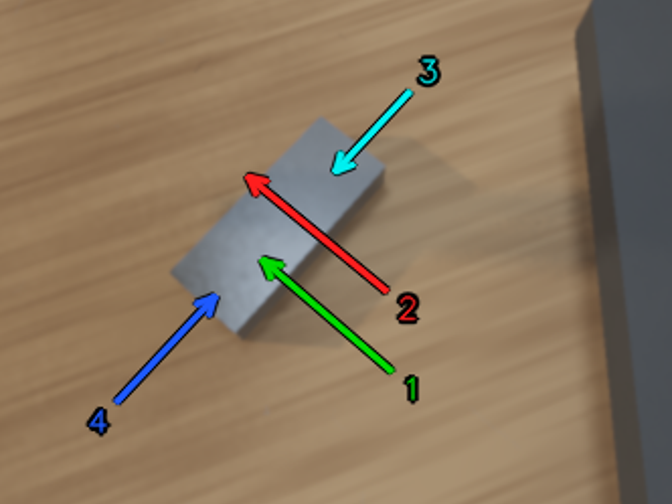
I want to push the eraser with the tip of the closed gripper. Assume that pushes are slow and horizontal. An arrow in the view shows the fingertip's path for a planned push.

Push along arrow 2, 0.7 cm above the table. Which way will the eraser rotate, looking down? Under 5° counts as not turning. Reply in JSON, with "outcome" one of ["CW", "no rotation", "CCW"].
{"outcome": "CCW"}
